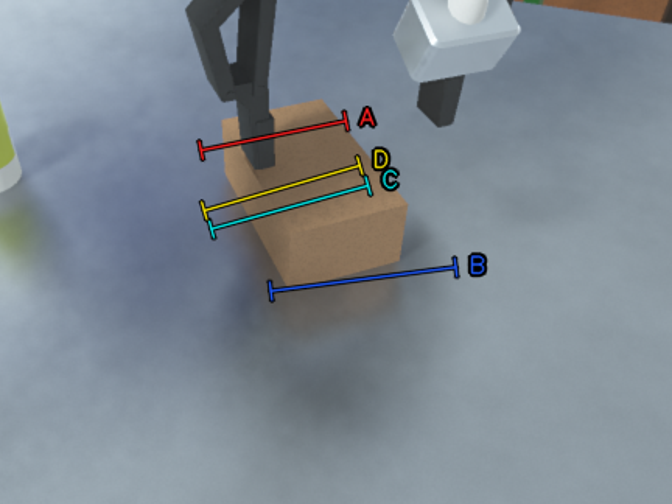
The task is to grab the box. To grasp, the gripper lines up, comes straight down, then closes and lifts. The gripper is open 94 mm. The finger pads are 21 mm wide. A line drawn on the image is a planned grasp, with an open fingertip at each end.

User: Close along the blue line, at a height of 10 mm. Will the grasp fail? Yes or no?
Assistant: Yes
